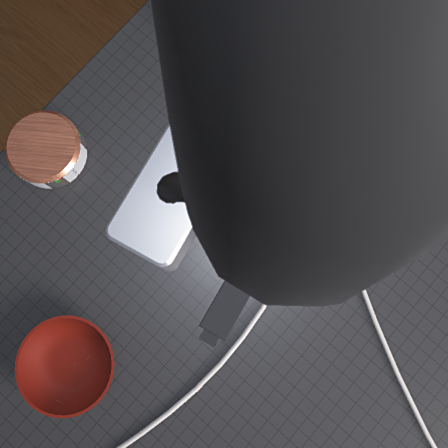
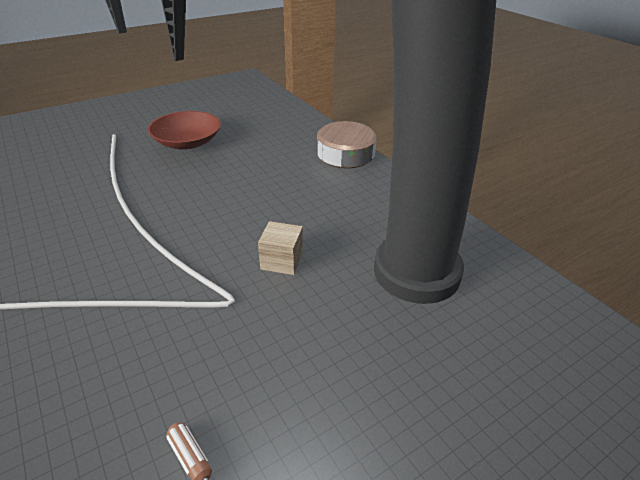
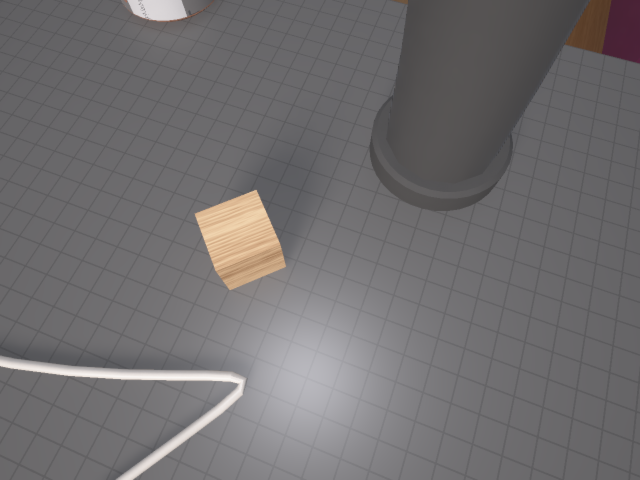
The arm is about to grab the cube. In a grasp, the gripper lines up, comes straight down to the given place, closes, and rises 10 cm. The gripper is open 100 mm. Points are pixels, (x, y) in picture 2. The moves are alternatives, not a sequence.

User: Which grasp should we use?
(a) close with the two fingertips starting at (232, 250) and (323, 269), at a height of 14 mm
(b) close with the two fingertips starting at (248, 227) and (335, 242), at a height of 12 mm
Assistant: (a)

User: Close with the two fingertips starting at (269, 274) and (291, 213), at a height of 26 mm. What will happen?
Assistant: It's held firmly, and lifts cleanly.

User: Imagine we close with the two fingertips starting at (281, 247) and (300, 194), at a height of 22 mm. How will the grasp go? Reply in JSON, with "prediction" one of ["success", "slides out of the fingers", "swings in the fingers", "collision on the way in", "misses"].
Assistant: {"prediction": "collision on the way in"}

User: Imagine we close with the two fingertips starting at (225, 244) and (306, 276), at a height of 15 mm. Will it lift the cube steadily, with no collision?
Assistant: No.

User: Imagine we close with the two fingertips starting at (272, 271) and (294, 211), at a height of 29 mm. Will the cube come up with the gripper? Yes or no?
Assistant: Yes

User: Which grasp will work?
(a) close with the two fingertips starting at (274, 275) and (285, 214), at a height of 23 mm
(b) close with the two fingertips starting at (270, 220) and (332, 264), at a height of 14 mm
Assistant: (a)
